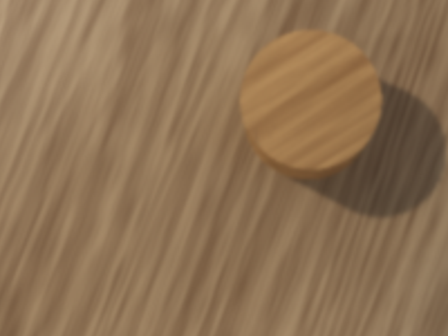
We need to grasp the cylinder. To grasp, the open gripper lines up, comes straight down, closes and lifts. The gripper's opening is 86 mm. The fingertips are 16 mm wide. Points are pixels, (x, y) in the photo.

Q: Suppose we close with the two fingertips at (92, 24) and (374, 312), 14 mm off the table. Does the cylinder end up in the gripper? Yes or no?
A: No
